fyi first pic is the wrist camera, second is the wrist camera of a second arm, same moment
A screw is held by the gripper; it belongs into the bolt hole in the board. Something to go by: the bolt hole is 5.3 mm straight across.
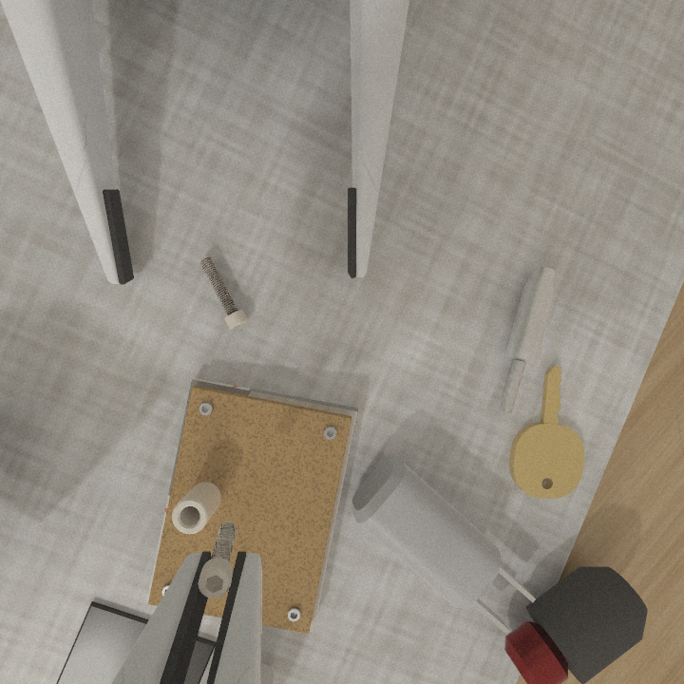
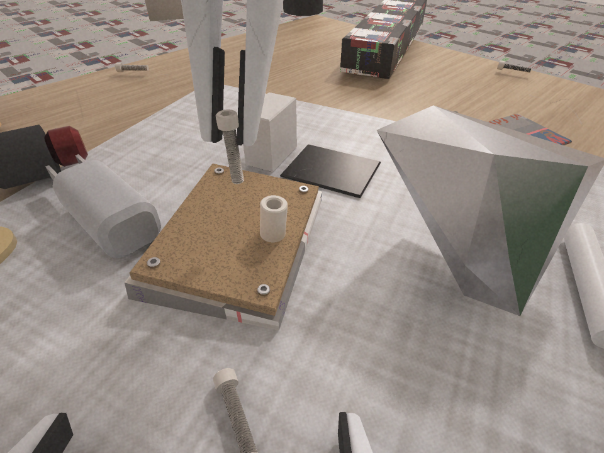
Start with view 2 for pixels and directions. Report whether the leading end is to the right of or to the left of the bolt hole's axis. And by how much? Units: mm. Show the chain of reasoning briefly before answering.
Leading end at (237, 180), bolt hole at (274, 203)
Gap along the axis ≈ 8.1 mm
Pushed straight in, it lands at (238, 200)
Its miss has a component of 35.4 px left
Scale that way ≈ 2.96 px/mm
Offset = 35.4 / 2.96 = 12.0 mm
Final answer: Left, 12.0 mm

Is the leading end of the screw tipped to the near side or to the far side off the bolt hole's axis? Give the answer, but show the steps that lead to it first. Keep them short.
If it were straight, the screw would be seen about 53° from end-on
It's seen about 57° from end-on
Its back end leans 57 - 53 = 4° to the far side, so its leading end points to the near side
Final answer: Near side

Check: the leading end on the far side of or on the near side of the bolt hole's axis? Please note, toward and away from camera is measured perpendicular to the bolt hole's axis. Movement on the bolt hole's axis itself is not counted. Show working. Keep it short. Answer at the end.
View 2: leading end at (237, 180), bolt hole at (274, 203)
View 1: leading end at (228, 528), bolt hole at (189, 516)
Let g be the gap along the axis, d the offset away from view 2's camera, and s the offset to the right in view 2
s ≈ -12.0 mm
In view 2 it looks 6.7 mm out along the axis: 0.77 g + 0.64 d + 0.04 s = 6.7
In view 1 it looks 9.2 mm across the axis (right is positive): 0.73 d - 0.69 s = 9.2
Solving: g = 8.3 mm, d = 1.3 mm
Final answer: Far side

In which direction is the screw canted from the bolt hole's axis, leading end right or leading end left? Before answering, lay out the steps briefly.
Leading end at (237, 180)
20 mm back along its center line: (227, 123)
If it were straight, that would be at (235, 125)
The difference has a component of 8.0 px left
At about 3.5 px/mm, that's 8.0 / 3.5 = 2.3 mm
Its back end leans asin(2.3 / 20) = 7° that way, so its leading end points right
Final answer: Right
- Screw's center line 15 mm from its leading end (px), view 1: (220, 561)
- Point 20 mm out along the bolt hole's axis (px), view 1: (159, 553)
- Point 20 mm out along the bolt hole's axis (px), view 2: (276, 153)
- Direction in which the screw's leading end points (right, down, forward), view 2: [0.03, 0.76, 0.66]
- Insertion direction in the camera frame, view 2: [-0.09, 0.72, 0.69]
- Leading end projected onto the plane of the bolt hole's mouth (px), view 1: (235, 515)
